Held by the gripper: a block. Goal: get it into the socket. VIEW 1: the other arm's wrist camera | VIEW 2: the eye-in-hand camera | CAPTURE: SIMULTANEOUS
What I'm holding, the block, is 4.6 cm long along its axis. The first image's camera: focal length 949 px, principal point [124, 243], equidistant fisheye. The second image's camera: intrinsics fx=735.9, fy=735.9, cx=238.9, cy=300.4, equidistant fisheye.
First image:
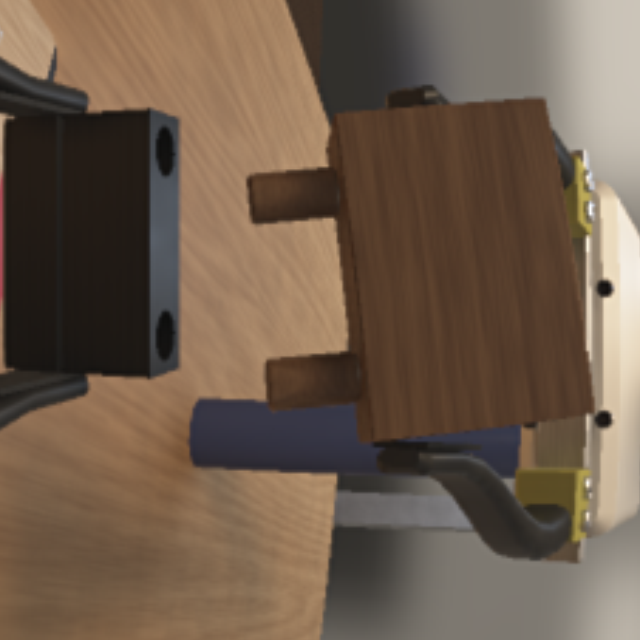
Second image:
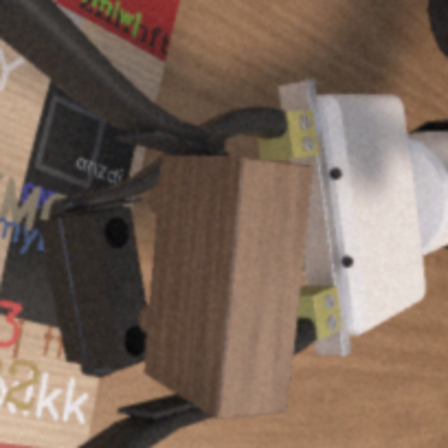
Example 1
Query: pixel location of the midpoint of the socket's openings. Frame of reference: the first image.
[165, 243]
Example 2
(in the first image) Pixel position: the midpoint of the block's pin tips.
[257, 291]
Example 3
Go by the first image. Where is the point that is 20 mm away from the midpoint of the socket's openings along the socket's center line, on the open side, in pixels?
[294, 243]
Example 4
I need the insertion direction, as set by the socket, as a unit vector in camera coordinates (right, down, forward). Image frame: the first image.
[-0.91, 0.00, 0.41]
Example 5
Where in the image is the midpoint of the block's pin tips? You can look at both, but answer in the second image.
[157, 259]
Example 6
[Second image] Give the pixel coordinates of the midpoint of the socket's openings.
[126, 287]
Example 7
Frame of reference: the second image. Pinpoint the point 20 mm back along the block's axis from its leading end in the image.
[197, 271]
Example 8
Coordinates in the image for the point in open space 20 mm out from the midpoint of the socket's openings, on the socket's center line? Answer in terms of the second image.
[181, 287]
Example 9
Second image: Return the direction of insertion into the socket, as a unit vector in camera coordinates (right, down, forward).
[-0.75, -0.01, 0.66]
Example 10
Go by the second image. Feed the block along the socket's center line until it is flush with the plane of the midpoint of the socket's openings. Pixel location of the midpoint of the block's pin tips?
[119, 260]
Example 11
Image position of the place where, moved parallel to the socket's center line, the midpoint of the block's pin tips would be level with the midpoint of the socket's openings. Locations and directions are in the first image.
[167, 289]
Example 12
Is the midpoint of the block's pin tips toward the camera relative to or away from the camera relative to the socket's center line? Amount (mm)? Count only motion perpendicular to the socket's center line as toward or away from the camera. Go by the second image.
toward, 2 mm
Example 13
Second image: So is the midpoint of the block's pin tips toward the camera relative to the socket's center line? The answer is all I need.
yes
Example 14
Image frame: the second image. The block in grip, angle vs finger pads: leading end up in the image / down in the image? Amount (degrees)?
up, 8°
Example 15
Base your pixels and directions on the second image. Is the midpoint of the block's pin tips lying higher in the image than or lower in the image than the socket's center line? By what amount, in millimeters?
higher, 7 mm
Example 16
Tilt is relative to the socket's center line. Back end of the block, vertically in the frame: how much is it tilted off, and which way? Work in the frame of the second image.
9°, down
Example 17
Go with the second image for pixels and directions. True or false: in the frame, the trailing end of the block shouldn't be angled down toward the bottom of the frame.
True
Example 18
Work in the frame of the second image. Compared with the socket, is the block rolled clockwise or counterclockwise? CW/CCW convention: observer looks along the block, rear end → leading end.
clockwise
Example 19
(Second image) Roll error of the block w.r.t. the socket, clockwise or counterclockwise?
clockwise
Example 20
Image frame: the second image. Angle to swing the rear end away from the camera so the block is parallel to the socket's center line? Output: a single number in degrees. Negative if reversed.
17
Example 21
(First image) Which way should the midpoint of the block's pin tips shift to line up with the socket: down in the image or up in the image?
up
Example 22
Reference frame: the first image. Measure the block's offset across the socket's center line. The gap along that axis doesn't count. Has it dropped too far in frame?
Yes
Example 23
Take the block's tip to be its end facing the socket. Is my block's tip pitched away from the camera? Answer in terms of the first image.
No.
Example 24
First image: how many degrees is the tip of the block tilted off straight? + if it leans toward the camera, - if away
+18°
